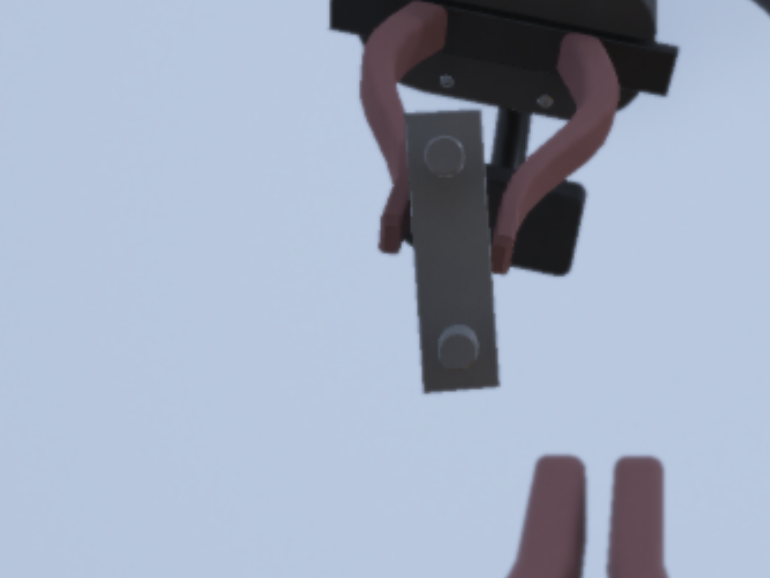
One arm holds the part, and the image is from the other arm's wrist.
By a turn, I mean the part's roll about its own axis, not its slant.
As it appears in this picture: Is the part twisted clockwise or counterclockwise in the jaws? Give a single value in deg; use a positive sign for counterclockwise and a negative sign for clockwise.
+14.6
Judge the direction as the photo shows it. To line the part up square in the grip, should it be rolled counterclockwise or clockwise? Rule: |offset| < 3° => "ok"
clockwise
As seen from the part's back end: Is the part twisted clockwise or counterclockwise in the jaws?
clockwise
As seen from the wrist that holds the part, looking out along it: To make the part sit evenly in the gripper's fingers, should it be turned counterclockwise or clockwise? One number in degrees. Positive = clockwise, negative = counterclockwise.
-14.6
